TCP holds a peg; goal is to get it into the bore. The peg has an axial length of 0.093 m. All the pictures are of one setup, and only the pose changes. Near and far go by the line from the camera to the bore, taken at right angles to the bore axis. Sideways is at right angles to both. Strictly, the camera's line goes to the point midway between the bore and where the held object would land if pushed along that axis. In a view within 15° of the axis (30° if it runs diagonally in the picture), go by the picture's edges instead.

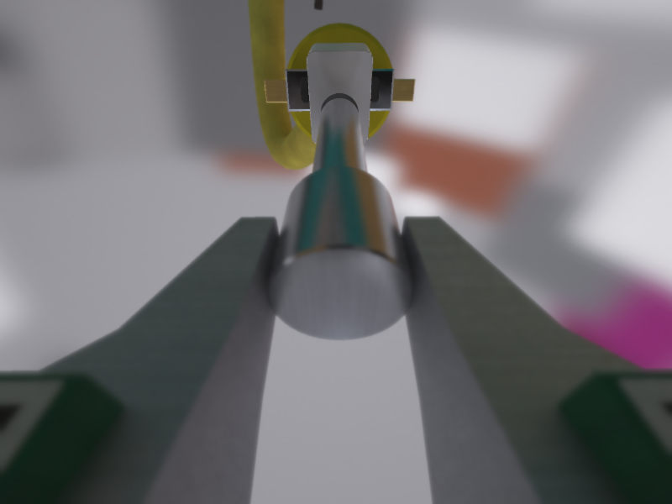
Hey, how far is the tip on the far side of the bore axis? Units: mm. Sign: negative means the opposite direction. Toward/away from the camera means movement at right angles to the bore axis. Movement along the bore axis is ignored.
0.0

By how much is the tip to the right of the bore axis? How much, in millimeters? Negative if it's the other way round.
0.0

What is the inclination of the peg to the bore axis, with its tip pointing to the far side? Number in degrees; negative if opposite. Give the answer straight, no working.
0
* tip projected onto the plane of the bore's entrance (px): [339, 114]
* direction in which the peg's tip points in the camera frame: [0.00, -0.66, 0.75]
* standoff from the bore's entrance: 4.6 mm

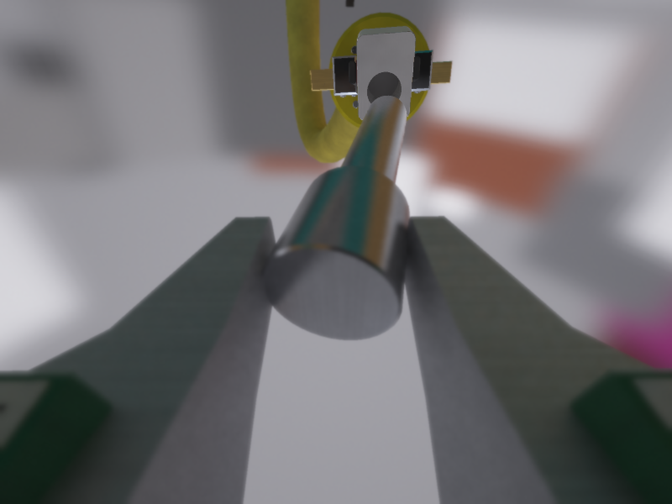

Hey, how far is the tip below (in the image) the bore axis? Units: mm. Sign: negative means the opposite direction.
1.6

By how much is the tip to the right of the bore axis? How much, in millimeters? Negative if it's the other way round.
0.2

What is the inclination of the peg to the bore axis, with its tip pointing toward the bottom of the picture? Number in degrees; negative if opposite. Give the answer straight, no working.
-1
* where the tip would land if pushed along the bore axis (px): [384, 95]
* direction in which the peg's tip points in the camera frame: [0.22, -0.66, 0.72]

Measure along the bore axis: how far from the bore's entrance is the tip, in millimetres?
Hard to tell when looking along the axis: roughly 19 to 36 mm. A side view would settle it.

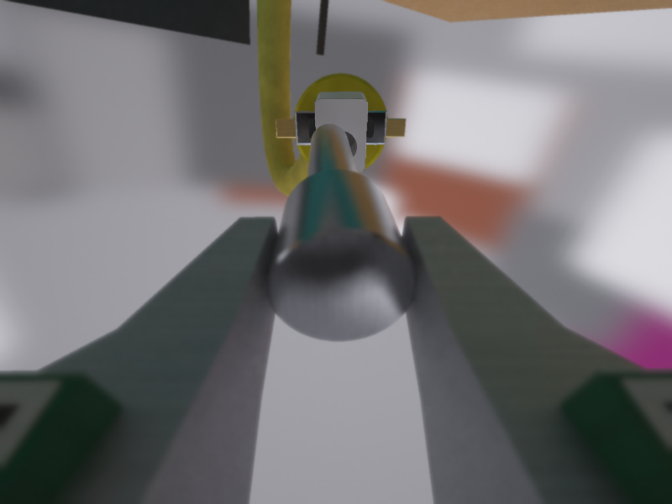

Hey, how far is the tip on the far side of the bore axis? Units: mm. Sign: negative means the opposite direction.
-8.4

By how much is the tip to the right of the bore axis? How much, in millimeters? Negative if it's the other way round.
-5.4

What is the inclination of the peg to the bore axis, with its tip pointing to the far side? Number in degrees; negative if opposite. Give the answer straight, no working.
2
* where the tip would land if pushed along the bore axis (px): [330, 129]
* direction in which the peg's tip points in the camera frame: [-0.05, -0.56, 0.82]
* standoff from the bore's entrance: 21.7 mm

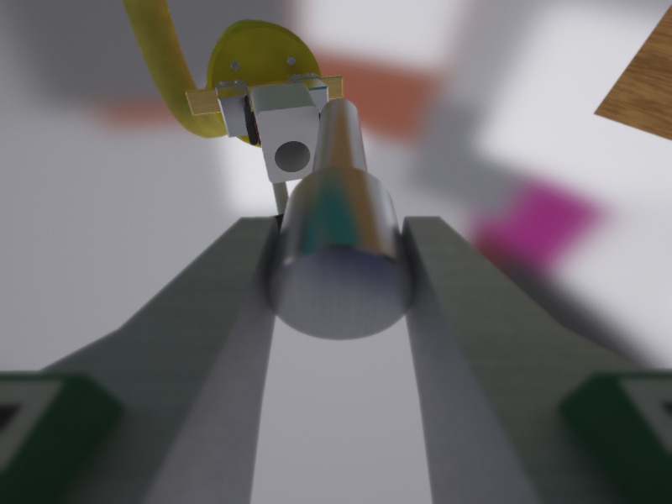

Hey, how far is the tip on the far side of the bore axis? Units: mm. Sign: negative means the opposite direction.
-9.8

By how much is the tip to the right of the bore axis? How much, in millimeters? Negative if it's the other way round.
24.5

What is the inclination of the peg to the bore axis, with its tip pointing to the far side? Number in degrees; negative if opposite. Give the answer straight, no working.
16
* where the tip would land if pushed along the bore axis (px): [337, 113]
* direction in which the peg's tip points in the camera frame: [0.00, -0.66, 0.75]
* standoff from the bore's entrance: 3.1 mm

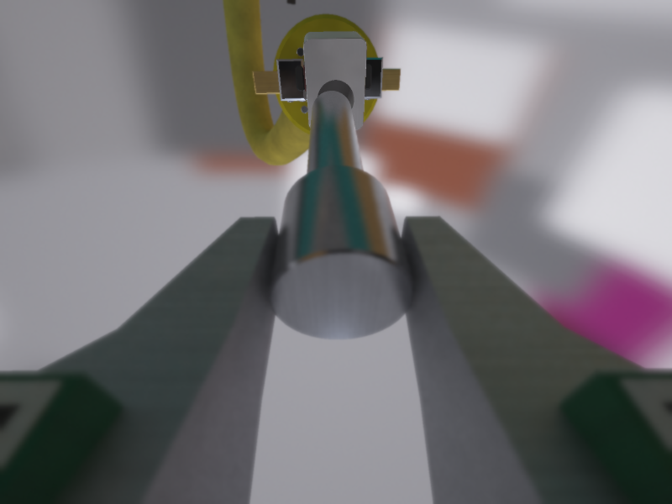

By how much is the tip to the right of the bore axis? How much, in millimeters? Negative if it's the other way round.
-2.4

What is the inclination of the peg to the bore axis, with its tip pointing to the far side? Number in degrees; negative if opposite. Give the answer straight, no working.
-1
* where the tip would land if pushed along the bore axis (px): [330, 100]
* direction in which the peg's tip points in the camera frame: [-0.04, -0.69, 0.73]
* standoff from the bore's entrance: 13.0 mm

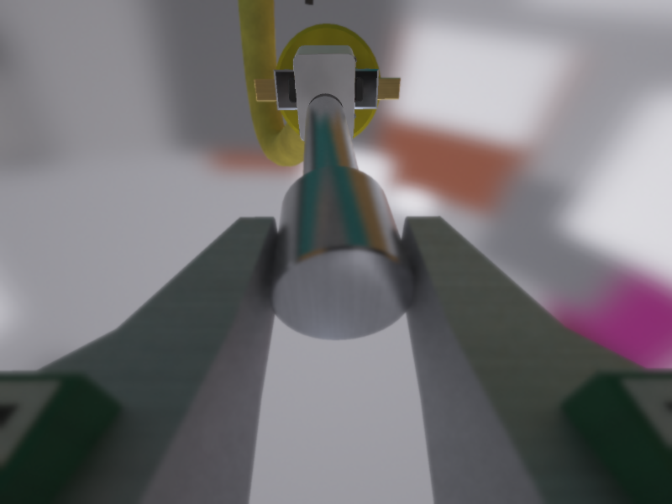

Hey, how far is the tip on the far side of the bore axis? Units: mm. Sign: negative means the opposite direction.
-2.7

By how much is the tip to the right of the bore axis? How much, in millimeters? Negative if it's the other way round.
-0.2

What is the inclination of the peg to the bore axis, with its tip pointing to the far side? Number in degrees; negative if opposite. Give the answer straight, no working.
0
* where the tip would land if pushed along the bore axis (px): [325, 106]
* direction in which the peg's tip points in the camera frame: [-0.07, -0.67, 0.74]
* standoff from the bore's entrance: 12.0 mm

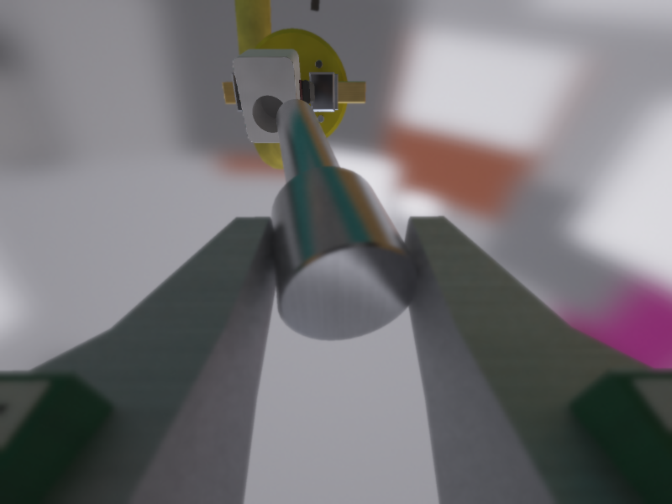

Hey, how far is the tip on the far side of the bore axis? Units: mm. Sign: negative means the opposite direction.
-9.8

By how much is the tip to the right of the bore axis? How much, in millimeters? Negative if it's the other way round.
9.8
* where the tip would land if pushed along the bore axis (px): [299, 106]
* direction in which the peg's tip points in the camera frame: [-0.21, -0.65, 0.73]
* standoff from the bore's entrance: 16.5 mm

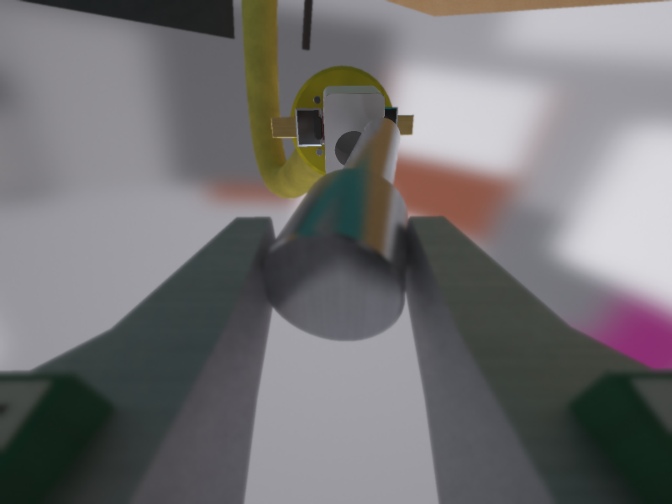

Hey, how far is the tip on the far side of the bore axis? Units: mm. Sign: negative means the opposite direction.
-1.5

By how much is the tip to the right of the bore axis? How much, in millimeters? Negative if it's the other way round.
12.8

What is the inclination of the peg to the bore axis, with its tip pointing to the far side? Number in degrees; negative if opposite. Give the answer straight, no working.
6
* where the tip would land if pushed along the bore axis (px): [379, 133]
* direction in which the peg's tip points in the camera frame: [0.20, -0.58, 0.79]
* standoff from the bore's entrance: 3.9 mm
